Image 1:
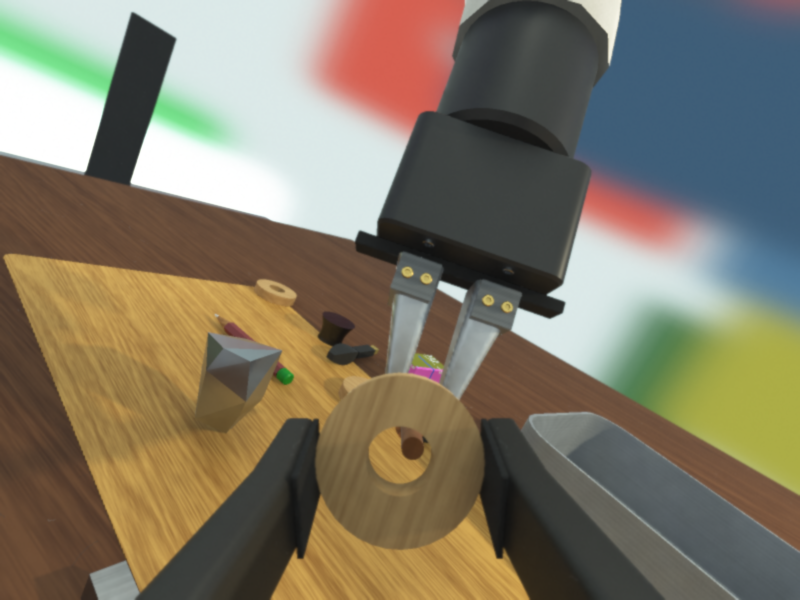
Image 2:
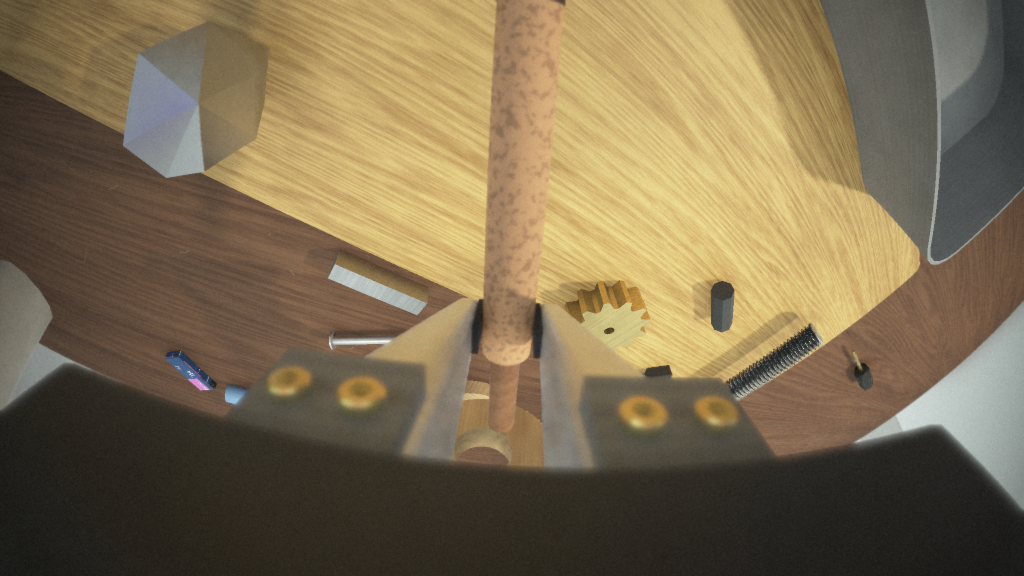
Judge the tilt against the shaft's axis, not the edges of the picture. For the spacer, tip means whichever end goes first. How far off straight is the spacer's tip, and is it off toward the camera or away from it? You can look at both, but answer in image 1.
2.4°, away from the camera
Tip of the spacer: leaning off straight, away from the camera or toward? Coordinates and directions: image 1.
Away
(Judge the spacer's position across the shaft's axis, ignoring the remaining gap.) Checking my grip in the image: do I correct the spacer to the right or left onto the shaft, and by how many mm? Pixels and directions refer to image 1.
Right, 3.9 mm
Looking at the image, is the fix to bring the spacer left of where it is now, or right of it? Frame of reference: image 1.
The fix is to bring it right.
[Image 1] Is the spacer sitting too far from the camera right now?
No
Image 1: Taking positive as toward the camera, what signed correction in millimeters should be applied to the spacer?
-3.1 mm
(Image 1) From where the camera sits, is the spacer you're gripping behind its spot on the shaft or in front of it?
In front
